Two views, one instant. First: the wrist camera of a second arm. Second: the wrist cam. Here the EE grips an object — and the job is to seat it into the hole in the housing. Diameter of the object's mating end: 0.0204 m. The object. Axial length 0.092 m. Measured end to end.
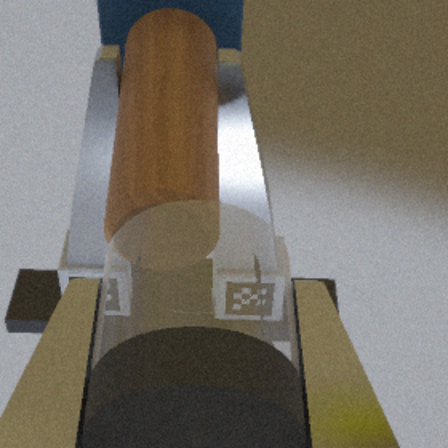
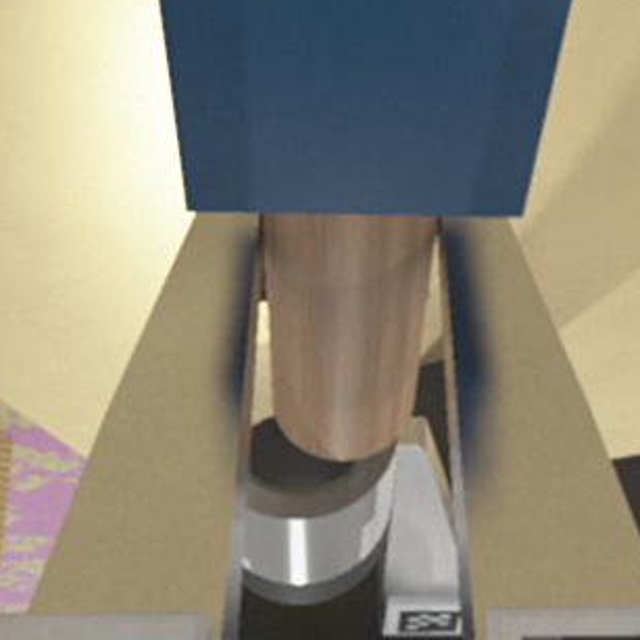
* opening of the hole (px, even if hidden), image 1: (197, 268)
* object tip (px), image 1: (161, 239)
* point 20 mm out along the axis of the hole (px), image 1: (199, 188)
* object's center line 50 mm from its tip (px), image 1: (170, 71)
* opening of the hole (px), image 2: (299, 420)
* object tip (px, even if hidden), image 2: (342, 401)
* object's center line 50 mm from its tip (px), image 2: (352, 159)
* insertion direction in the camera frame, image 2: [-0.04, 0.69, 0.72]
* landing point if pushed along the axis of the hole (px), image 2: (341, 427)
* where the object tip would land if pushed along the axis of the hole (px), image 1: (159, 271)
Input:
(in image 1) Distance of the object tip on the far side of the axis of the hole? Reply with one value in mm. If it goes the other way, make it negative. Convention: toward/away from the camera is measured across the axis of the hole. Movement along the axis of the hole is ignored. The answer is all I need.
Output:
1.3
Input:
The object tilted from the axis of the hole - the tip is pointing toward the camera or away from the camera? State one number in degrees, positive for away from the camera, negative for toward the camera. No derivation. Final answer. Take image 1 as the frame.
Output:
2
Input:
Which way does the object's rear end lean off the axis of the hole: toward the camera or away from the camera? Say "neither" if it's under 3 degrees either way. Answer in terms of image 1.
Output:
neither
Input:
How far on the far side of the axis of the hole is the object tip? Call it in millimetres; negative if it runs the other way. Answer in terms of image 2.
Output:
-1.1
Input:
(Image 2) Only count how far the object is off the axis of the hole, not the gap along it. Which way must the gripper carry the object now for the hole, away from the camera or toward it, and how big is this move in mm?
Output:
Away from the camera, 1.1 mm.
